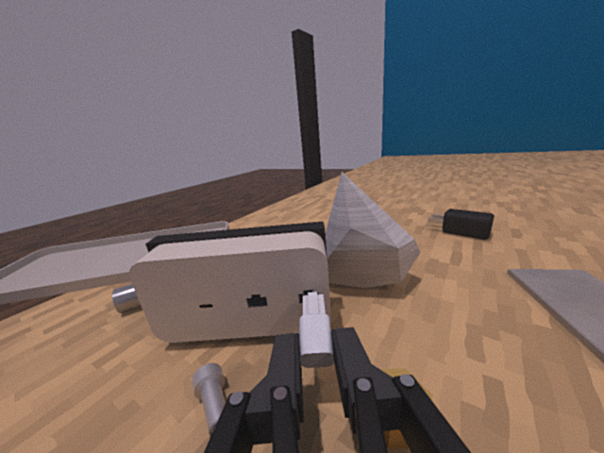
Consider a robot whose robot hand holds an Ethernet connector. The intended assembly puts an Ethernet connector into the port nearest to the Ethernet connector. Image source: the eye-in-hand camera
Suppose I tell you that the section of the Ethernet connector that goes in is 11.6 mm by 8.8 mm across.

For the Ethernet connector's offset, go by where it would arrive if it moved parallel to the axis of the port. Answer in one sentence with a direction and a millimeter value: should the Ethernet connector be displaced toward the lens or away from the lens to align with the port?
It should be displaced 2.5 mm away from the lens.

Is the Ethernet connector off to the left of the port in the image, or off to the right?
It's off to the right.

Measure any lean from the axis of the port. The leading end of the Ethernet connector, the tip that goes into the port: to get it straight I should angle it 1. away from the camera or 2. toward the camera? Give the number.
1

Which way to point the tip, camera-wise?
Away from the camera.
